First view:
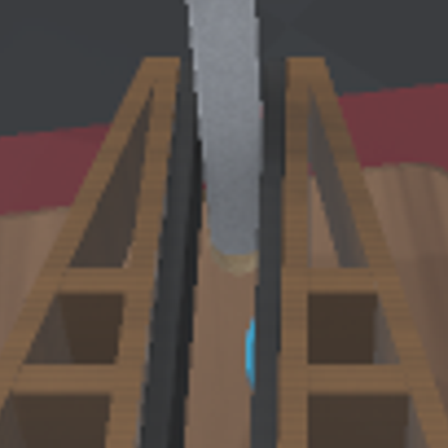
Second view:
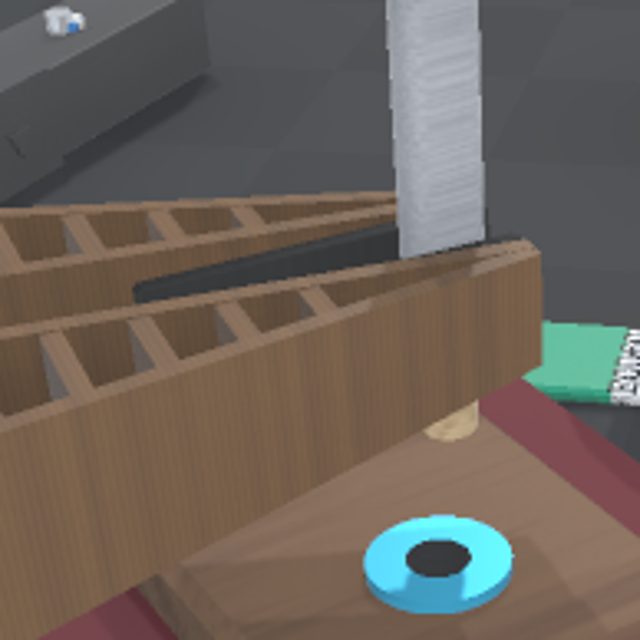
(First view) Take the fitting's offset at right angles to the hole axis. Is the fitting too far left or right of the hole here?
left

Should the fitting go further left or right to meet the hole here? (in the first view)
right

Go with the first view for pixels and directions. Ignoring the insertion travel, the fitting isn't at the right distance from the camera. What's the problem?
It's too far from the camera.
